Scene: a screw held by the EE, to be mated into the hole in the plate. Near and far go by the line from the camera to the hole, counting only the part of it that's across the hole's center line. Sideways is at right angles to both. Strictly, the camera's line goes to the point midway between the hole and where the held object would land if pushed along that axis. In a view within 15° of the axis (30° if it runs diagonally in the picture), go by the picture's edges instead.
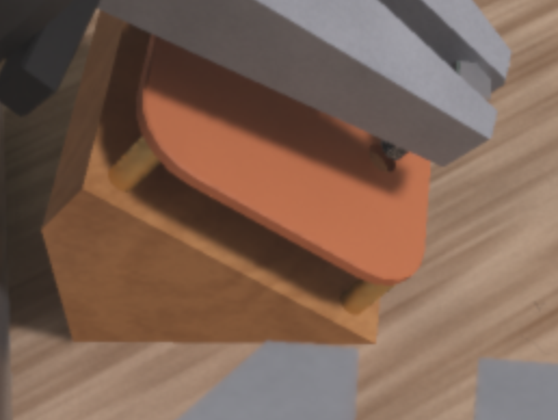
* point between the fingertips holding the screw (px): (482, 112)

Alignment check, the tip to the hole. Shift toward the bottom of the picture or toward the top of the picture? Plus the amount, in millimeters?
0 mm
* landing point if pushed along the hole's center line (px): (384, 155)

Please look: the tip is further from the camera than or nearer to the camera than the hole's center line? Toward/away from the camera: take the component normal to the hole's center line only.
further

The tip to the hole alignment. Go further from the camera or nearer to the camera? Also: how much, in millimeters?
1 mm nearer
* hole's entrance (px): (382, 158)
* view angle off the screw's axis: 51 degrees
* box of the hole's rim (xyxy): [368, 143, 395, 172]
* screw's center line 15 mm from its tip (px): (442, 106)
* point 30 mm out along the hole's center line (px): (488, 65)
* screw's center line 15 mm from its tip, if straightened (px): (443, 103)
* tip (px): (391, 149)
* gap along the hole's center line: 2 mm
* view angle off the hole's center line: 54 degrees

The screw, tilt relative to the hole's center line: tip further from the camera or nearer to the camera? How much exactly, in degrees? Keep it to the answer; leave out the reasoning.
3 degrees further

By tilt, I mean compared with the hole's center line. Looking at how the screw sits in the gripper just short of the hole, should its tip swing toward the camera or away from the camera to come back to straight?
Its tip should swing 3° toward the camera.
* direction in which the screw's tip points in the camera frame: [-0.66, 0.47, 0.58]
